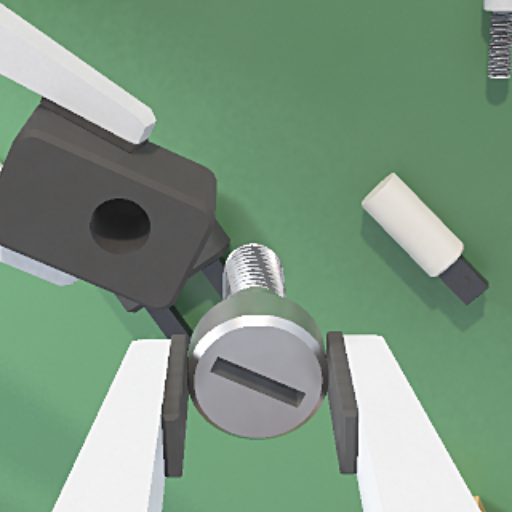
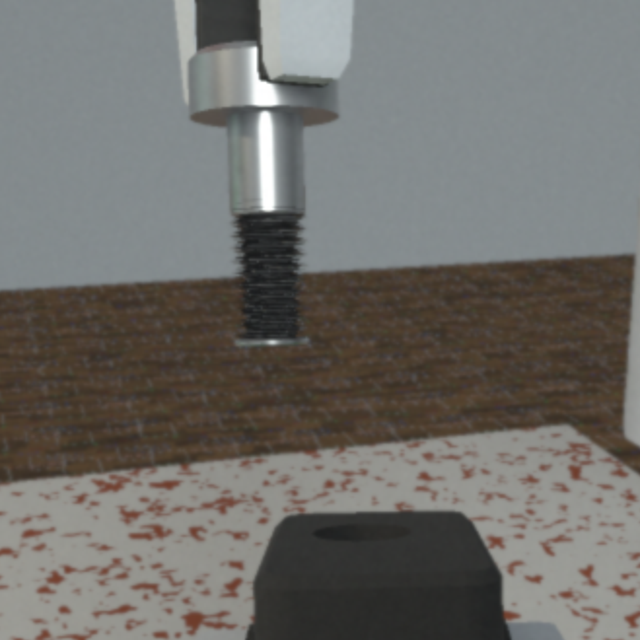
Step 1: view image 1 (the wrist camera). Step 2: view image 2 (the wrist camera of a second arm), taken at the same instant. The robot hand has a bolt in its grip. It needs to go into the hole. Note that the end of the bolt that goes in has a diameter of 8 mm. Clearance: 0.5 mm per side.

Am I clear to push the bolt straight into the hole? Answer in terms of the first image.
No. Shift the bolt 19.3 mm left and 3.2 mm away from the camera. Then guide it straight in.
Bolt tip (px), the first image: (253, 269)
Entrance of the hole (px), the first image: (120, 226)
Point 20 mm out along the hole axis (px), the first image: (103, 284)
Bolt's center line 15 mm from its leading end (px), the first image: (255, 321)
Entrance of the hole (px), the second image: (362, 532)
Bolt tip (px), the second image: (272, 344)
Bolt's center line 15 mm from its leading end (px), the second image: (267, 198)
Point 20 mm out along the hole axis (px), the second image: (357, 310)
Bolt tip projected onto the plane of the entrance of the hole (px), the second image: (276, 505)
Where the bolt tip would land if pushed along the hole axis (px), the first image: (251, 222)
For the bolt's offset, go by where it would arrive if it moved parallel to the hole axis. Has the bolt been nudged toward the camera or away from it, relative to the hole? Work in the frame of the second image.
Away from it
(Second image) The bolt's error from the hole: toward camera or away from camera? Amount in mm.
Away from camera, 17.7 mm.
